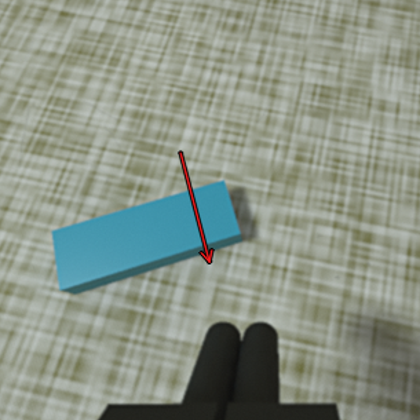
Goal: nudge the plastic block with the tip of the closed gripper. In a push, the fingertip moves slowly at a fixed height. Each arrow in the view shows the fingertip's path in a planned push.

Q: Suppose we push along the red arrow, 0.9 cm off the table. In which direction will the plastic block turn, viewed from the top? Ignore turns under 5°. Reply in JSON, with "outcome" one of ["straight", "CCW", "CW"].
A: {"outcome": "CW"}
